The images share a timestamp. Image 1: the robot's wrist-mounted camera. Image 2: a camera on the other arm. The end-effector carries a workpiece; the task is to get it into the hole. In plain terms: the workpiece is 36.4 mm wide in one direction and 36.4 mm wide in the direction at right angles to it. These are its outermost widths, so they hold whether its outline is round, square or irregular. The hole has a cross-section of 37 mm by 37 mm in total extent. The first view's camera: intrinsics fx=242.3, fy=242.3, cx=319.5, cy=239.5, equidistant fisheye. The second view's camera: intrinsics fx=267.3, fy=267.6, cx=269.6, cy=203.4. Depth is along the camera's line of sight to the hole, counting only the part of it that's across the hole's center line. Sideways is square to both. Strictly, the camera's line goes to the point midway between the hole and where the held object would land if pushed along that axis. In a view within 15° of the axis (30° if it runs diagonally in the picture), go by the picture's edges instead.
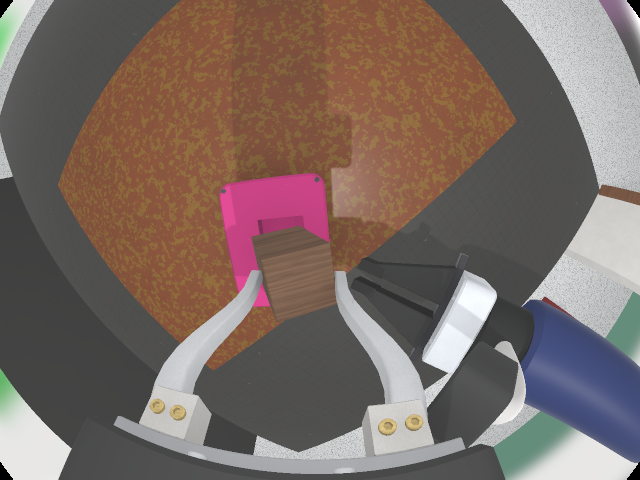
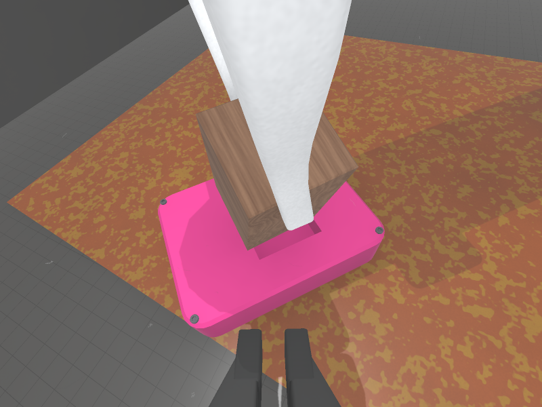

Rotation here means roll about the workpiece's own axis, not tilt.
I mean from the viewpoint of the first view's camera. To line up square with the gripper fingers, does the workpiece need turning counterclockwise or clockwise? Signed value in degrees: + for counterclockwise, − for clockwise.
-9
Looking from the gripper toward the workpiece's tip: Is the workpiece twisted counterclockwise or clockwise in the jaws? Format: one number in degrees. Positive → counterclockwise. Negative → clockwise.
9
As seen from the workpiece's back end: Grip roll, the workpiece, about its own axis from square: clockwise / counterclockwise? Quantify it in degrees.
Counterclockwise, 9 degrees
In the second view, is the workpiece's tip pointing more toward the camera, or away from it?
Away
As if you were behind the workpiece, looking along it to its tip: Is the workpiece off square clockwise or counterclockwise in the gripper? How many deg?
Counterclockwise, 9 degrees
